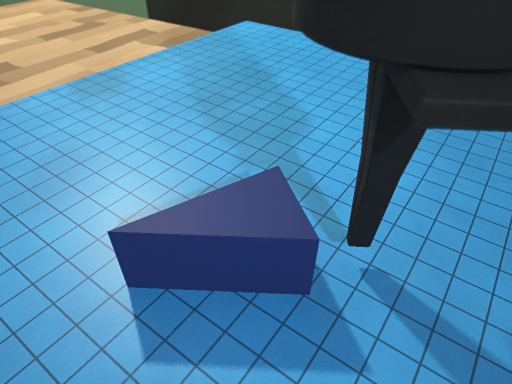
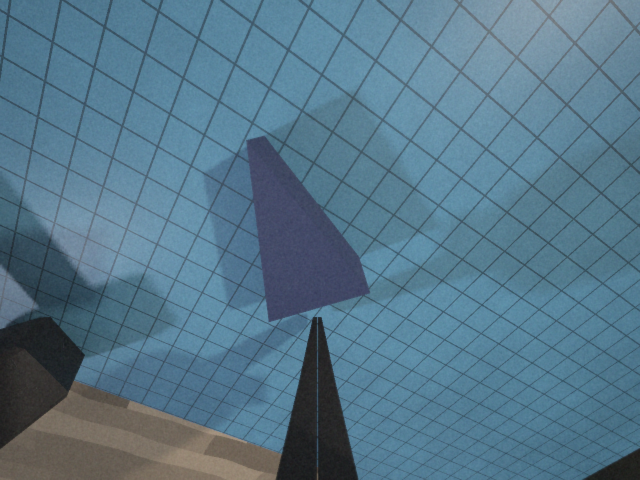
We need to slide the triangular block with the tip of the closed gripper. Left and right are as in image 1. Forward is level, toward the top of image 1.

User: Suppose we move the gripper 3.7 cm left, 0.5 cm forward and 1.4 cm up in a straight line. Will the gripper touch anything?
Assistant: Yes.
